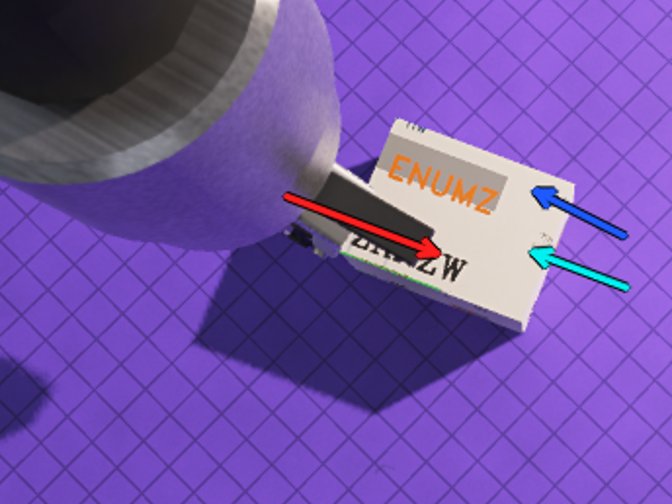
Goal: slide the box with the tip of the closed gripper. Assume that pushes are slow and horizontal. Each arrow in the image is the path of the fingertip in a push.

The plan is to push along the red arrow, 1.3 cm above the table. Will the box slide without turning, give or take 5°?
No.
